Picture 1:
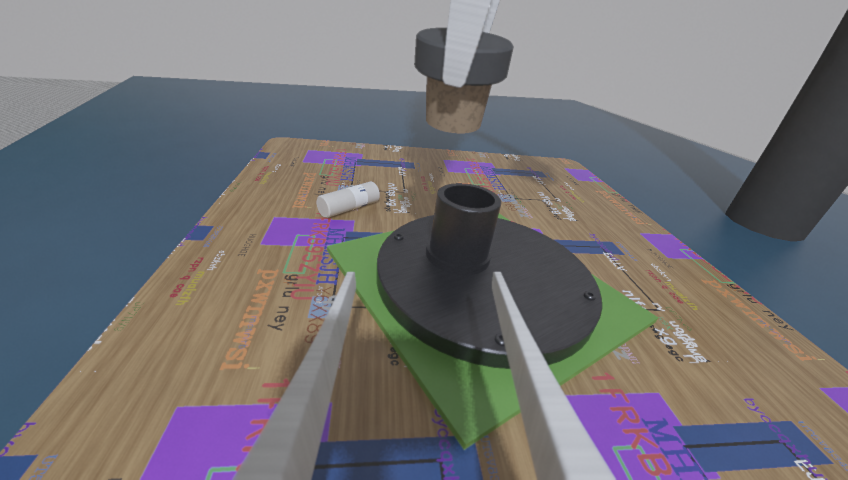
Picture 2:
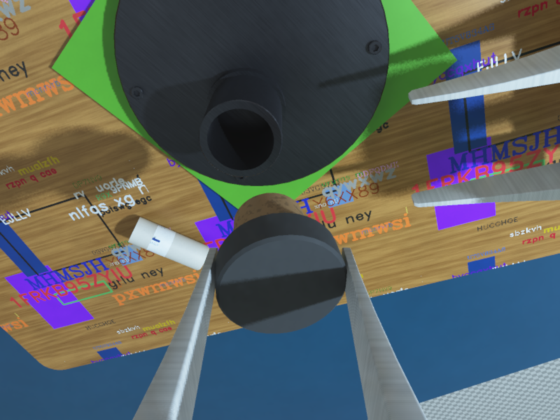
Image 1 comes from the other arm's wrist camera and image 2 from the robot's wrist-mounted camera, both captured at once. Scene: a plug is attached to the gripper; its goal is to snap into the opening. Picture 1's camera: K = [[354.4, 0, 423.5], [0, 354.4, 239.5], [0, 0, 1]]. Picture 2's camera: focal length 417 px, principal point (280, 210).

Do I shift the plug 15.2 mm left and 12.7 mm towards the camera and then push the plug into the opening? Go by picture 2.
No. Tilt the plug's rear end 8° left, pivoting on its leading end. Then make that move, and guide it straight in.
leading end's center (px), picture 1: (453, 121)
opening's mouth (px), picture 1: (469, 196)
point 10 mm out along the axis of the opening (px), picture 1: (472, 180)
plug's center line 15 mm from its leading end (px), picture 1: (457, 90)
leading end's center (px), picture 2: (268, 222)
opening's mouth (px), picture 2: (240, 140)
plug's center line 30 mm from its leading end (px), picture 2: (280, 275)
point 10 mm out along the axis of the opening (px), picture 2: (238, 150)
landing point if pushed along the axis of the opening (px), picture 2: (270, 168)
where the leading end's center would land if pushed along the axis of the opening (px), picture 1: (441, 200)
